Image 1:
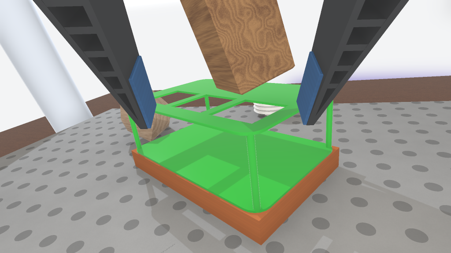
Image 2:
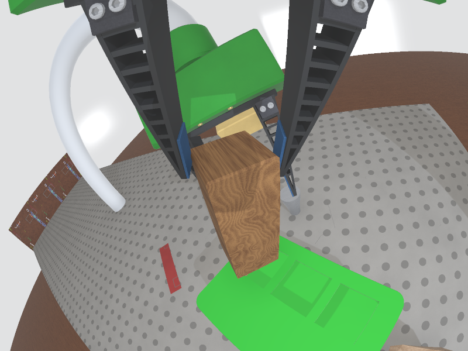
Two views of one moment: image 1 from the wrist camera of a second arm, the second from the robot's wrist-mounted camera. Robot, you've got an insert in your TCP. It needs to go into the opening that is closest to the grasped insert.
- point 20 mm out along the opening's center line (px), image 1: (245, 82)
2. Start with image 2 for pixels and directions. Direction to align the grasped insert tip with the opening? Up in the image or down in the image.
down
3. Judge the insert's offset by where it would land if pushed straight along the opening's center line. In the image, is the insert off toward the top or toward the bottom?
Top
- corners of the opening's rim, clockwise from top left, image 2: (258, 238), (288, 255), (263, 288), (234, 267)
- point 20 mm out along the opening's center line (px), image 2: (254, 254)
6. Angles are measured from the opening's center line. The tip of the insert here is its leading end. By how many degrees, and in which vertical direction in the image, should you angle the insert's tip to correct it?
3° up
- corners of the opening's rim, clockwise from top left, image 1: (208, 114), (245, 99), (288, 105), (251, 123)
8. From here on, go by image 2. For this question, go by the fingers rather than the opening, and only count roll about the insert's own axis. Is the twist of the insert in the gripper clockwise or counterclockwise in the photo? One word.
counterclockwise
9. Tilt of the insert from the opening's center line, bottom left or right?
left
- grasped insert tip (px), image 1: (253, 79)
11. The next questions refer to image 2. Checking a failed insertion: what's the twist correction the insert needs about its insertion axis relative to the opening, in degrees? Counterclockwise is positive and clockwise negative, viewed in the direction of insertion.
21°
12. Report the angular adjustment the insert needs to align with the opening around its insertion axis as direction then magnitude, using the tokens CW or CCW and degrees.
CCW 21
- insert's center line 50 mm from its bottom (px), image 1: (226, 2)
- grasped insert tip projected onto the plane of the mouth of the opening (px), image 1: (255, 109)
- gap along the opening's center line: 22 mm
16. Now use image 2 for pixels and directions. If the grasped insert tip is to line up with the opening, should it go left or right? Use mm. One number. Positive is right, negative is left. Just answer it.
5
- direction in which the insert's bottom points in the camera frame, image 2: [0.16, 0.77, 0.61]
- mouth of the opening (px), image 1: (248, 109)
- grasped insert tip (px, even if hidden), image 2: (248, 252)
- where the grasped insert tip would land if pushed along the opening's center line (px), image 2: (256, 261)
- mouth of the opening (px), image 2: (261, 262)
